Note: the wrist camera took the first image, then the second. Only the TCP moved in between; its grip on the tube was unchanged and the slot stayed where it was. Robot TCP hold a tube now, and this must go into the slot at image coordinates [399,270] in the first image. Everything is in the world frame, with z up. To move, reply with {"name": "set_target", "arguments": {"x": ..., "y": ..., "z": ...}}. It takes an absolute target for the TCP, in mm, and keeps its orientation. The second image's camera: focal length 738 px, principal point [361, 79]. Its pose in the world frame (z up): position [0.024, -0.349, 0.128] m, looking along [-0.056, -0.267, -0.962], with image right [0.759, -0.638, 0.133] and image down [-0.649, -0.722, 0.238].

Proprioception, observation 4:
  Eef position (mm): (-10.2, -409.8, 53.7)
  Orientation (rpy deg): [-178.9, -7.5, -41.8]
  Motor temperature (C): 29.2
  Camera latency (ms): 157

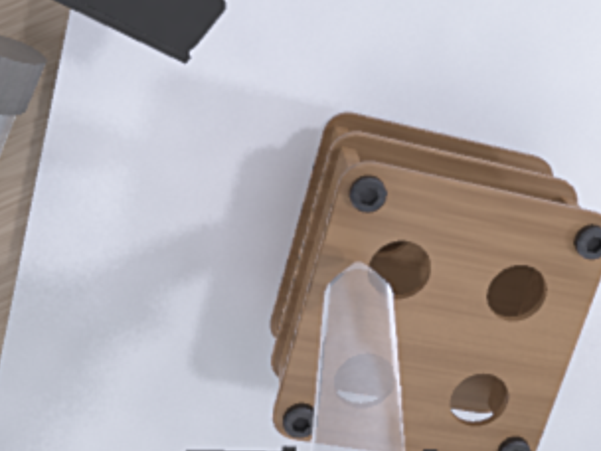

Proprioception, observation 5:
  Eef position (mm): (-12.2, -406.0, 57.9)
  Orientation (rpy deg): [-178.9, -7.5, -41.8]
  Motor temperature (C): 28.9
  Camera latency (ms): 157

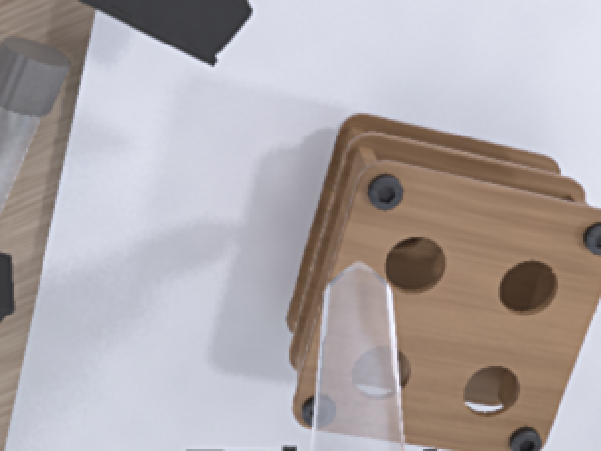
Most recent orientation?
[-178.9, -7.5, -41.8]
